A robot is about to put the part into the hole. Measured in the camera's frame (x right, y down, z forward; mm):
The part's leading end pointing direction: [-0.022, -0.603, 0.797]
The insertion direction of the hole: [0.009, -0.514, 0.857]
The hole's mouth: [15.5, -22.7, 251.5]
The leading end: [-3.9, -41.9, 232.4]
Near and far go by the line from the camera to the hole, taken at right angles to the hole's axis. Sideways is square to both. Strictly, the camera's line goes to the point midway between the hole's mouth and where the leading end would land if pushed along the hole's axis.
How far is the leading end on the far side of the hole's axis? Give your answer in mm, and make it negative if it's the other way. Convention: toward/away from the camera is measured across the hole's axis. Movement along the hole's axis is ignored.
-27.0
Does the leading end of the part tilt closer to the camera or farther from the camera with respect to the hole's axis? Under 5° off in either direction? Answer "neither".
Closer
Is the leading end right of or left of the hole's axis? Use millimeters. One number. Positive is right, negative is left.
-18.3
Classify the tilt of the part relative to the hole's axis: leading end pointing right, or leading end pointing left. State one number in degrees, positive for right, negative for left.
-2
